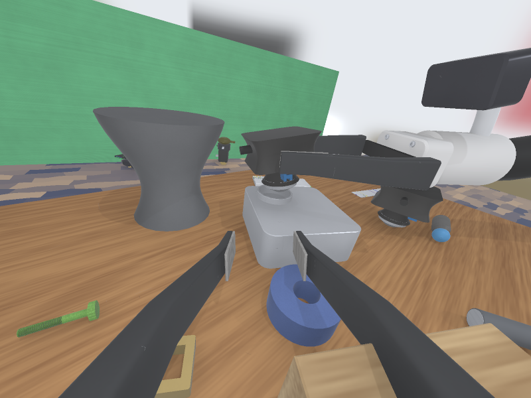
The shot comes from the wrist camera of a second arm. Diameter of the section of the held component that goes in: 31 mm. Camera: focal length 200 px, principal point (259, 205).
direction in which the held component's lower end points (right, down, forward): [0.10, 0.89, 0.45]
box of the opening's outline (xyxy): [259, 184, 290, 198]
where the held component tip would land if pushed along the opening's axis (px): (279, 193)
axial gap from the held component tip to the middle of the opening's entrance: 0.0043 m
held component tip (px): (280, 189)

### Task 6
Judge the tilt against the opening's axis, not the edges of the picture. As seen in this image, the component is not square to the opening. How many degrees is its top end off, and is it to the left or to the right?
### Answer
13 degrees, to the left

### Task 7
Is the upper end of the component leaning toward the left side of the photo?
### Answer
Yes
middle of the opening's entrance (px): (274, 191)

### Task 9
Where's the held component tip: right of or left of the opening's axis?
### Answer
right

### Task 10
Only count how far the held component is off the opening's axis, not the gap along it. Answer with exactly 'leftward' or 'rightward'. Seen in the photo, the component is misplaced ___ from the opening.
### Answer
rightward
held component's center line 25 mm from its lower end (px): (279, 164)
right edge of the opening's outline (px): (290, 194)

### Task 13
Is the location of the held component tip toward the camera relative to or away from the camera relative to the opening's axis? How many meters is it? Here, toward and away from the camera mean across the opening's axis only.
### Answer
Hard to tell from this view: somewhere between 0.0070 m toward and 0.0040 m away. I'd look again from closer, or from another side.
